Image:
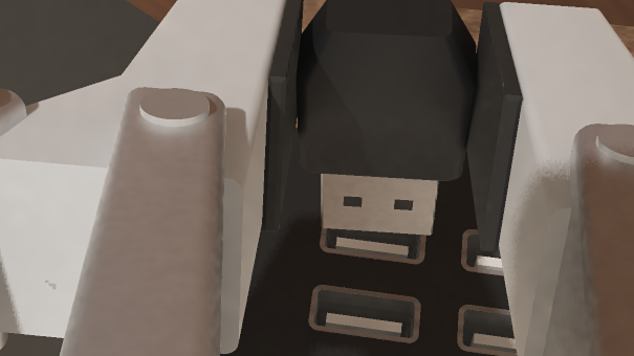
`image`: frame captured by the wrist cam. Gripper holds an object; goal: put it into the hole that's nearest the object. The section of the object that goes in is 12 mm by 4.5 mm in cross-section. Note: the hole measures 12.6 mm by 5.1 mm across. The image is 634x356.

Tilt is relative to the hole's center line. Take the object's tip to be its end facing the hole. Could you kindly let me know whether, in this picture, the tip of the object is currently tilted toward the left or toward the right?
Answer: The tip is tilted toward the right.

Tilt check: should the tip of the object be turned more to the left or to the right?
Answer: left

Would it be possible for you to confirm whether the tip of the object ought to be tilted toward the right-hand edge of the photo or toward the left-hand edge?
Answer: It ought to be tilted toward the left-hand edge.

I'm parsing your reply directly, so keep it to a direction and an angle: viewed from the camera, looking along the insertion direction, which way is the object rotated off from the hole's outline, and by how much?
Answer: counterclockwise 3°

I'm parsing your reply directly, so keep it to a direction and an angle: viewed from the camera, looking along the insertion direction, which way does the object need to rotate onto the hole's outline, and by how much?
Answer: clockwise 3°

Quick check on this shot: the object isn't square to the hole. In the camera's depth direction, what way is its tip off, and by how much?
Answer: Toward the camera, 2°
